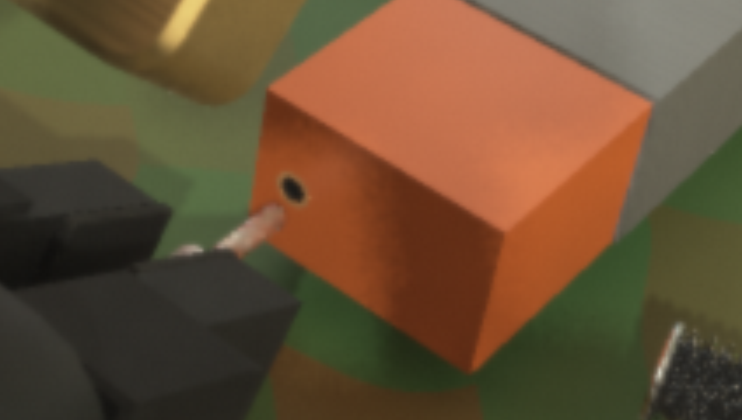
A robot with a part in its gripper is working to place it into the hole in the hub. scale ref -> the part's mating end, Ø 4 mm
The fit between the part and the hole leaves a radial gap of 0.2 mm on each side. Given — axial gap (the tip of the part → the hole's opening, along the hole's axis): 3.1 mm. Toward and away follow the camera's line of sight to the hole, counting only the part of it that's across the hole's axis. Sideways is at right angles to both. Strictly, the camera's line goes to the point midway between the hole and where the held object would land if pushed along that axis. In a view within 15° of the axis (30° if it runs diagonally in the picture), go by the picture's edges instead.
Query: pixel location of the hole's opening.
[292, 189]

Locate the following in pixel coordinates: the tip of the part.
[278, 214]

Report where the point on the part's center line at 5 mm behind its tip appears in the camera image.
[257, 230]

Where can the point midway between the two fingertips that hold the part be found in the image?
[169, 295]

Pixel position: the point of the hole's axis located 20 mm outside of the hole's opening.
[207, 254]

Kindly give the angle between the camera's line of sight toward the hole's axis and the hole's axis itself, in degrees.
51°

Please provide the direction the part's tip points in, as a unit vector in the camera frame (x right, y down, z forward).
[0.69, -0.42, 0.60]

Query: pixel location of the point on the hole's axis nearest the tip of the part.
[280, 199]

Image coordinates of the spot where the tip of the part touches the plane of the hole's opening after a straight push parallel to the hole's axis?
[290, 204]

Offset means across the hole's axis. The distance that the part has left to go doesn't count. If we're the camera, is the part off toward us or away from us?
away from us

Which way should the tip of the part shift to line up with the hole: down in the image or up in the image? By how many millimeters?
up, 1.5 mm

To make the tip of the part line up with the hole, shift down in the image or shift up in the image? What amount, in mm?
up, 1.5 mm
